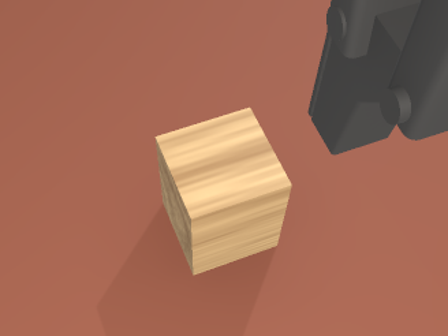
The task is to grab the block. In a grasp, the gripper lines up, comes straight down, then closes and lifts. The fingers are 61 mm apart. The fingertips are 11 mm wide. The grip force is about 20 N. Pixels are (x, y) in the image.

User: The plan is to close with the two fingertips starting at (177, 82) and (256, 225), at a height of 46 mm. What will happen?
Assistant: The fingers miss it, and close on air.
